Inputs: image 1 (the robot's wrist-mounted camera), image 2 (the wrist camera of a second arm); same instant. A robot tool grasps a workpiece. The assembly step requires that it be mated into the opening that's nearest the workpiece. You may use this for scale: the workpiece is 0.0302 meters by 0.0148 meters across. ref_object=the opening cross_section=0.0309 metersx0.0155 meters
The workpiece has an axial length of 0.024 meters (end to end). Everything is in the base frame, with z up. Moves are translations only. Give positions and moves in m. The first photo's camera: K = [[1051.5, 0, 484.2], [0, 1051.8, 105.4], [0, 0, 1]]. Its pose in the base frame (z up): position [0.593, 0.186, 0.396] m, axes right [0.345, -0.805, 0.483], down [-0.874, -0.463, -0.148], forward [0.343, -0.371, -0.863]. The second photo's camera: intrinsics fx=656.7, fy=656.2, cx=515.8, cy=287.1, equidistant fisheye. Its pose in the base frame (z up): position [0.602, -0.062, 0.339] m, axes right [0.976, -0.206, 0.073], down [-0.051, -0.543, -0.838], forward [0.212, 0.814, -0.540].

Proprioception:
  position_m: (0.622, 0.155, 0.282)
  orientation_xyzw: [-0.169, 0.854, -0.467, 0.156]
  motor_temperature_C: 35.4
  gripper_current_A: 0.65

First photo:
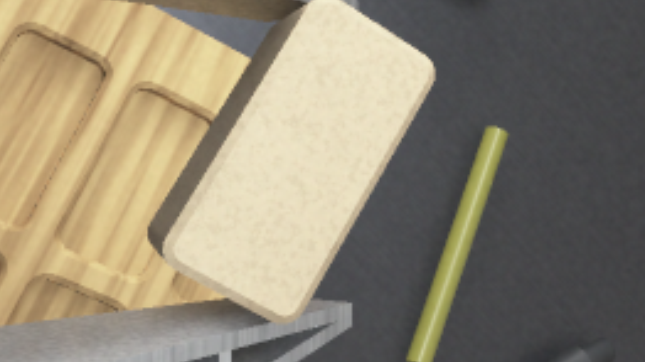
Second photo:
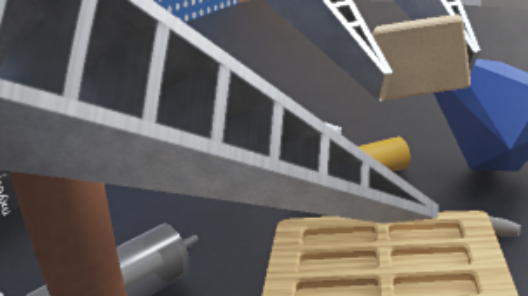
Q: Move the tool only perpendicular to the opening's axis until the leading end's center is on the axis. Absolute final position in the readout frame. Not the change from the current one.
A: (0.624, 0.157, 0.282)

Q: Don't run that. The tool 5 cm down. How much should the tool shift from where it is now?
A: (0.000, 0.000, -0.050)
